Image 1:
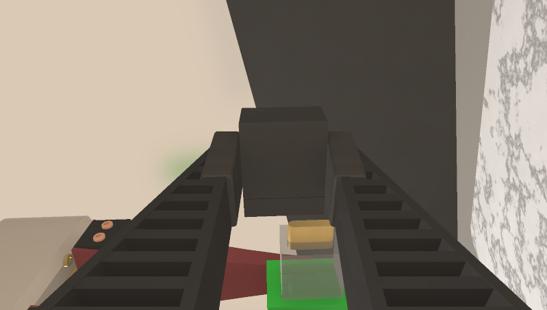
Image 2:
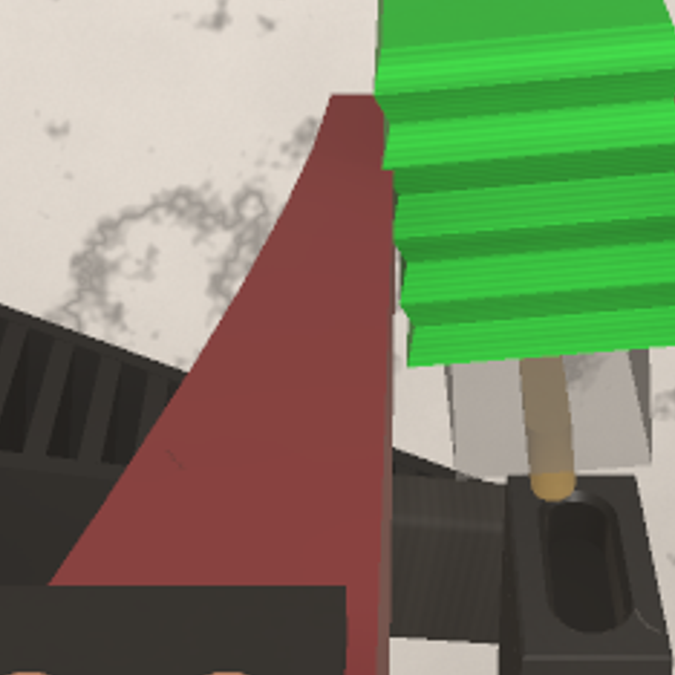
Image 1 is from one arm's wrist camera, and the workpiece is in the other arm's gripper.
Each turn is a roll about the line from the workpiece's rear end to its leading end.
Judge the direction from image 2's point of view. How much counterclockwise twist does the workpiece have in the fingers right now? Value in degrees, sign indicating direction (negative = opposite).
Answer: 0
